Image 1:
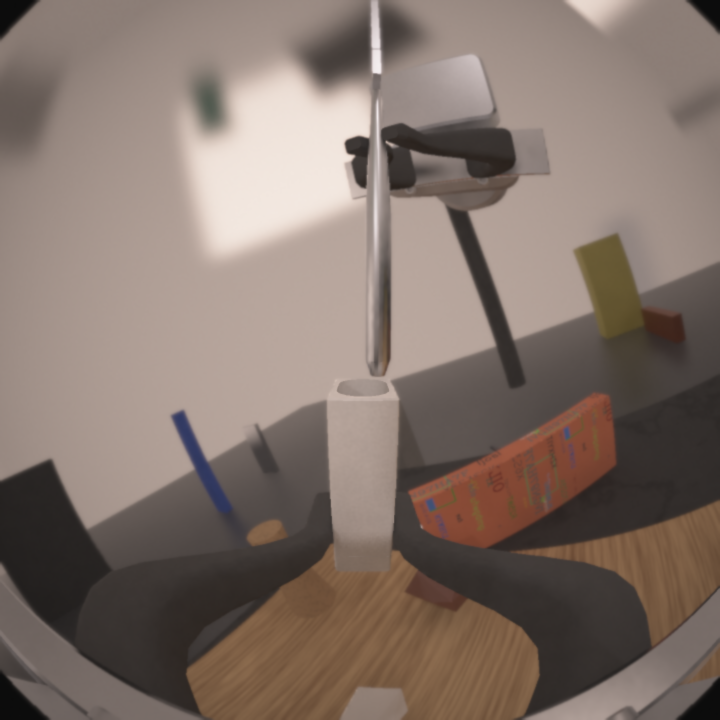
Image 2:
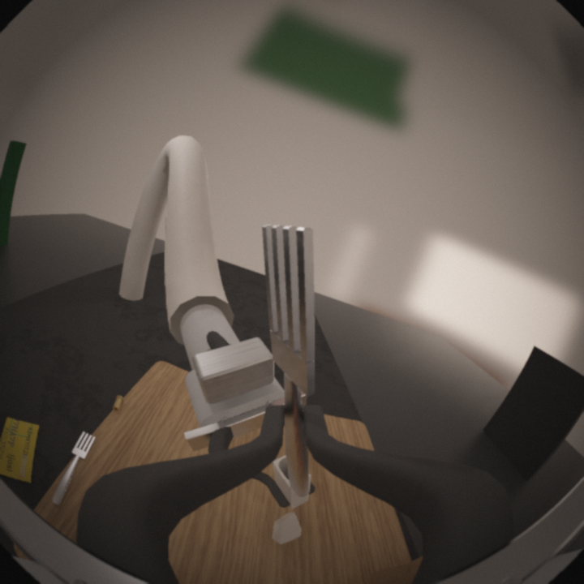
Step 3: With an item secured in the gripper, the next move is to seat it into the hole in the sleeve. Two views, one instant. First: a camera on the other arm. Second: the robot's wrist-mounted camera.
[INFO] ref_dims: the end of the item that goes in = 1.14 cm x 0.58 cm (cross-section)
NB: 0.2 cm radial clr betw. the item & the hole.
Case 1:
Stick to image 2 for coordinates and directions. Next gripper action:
Swing the item's back end 3° towards the camera, pivoting on its leading end. Shift the item 3.7 mm left and 12.8 mm away from the camera. Then push it straight in.

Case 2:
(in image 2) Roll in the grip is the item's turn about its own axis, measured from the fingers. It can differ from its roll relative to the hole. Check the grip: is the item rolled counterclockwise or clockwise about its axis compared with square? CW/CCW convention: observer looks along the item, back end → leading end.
counterclockwise
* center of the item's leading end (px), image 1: [377, 373]
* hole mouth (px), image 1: [362, 386]
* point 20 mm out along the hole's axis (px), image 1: [362, 284]
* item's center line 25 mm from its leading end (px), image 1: [378, 267]
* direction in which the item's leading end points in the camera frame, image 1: [0.00, 0.98, 0.18]
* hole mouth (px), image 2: [291, 469]
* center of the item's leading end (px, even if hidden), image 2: [299, 490]
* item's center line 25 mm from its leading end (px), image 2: [297, 467]
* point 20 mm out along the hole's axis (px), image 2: [290, 450]
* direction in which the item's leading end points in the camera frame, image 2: [0.04, 0.95, 0.32]
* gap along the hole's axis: 0.4 mm
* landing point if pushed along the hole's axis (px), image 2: [299, 491]
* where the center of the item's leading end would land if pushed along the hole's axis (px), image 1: [377, 374]

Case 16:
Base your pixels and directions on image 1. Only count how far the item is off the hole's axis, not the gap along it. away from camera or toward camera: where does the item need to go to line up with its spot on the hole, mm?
toward camera, 13.0 mm

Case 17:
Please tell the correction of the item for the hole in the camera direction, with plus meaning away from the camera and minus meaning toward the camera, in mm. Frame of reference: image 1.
-13.0 mm
